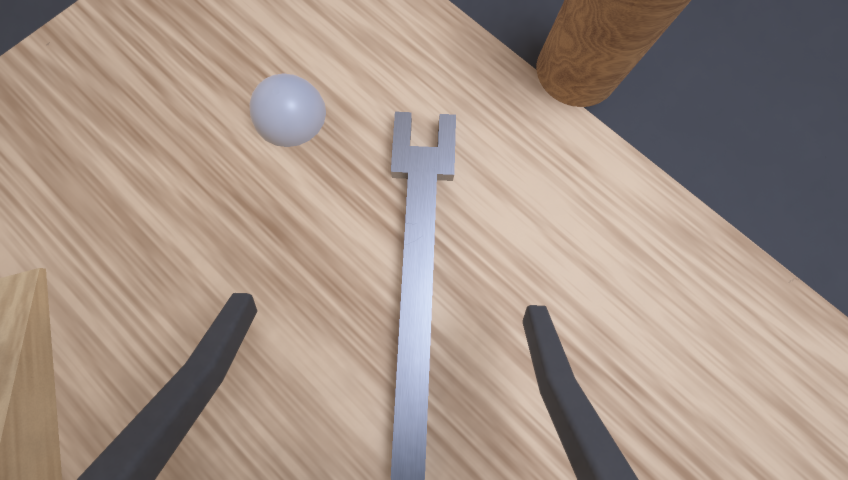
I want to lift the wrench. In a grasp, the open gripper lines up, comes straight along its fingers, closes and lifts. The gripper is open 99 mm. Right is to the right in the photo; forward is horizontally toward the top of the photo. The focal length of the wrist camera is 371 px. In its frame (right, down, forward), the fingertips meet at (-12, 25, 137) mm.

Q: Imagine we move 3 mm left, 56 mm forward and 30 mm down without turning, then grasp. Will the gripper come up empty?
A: No.

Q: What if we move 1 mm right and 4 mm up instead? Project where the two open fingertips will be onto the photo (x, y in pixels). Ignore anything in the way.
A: (251, 302) and (528, 314)

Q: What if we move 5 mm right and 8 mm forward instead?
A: (270, 281) and (536, 293)
